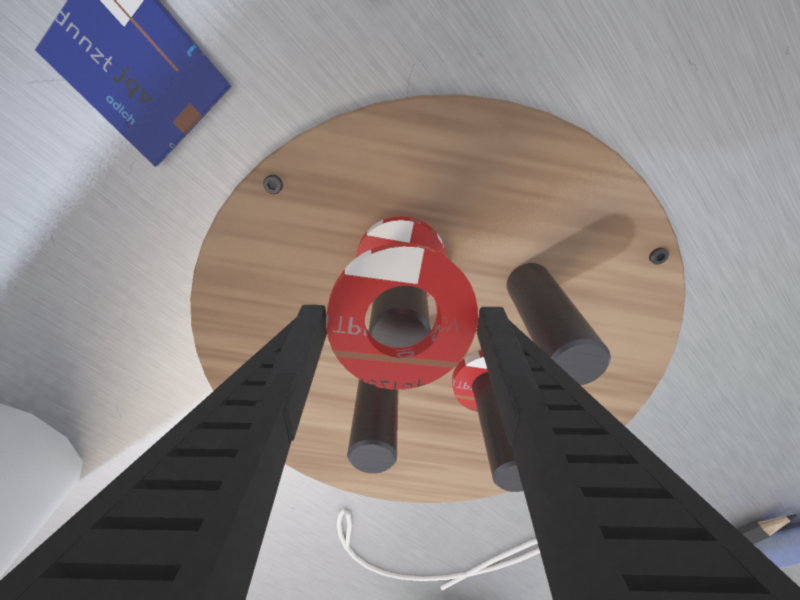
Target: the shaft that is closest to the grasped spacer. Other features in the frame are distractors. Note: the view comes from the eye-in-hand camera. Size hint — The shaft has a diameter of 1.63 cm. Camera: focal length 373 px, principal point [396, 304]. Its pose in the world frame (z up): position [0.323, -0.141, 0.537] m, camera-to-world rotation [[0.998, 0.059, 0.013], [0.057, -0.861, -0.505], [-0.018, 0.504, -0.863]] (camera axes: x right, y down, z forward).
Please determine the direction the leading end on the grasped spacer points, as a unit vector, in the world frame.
[-0.13, -0.20, -0.97]
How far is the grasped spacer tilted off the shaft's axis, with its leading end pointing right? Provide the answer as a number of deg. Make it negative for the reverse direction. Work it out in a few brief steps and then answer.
Leading end at [400, 314]
10 mm back along its center line: [407, 331]
If it were straight, that would be at [400, 340]
The difference has a component of 6.6 px right
At about 4.9 px/mm, that's 6.6 / 4.9 = 1.3 mm
Its tail end leans asin(1.3 / 10) = 7° that way, so its leading end points left
=> -7
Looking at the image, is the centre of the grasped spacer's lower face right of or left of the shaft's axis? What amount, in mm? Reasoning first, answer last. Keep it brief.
Leading end at [400, 314], shaft at [399, 337]
Gap along the axis ≈ 6.2 mm
Pushed straight on, it lands at [400, 301]
Its miss has a component of 0.6 px right
Scale that way ≈ 4.0 px/mm
Offset = 0.6 / 4.0 = 0.2 mm
=> 0.2 mm right
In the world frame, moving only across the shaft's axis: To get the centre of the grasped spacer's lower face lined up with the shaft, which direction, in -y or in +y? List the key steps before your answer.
Move right ≈ -0.2 mm, along [1.00, 0.05, 0.00]
Move away from the camera ≈ 10.7 mm, along [0.05, -1.00, 0.00]
y: -0.2 × 0.05 + 10.7 × -1.0 = -10.7 mm
=> -y
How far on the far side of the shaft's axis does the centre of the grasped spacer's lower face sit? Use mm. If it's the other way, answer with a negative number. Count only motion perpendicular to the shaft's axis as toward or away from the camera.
-10.7
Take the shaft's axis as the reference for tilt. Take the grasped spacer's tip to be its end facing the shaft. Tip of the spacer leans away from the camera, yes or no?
Yes
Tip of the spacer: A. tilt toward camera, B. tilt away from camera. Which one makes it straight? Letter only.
A
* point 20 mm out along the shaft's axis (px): [398, 392]
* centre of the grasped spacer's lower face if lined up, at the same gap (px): [399, 351]
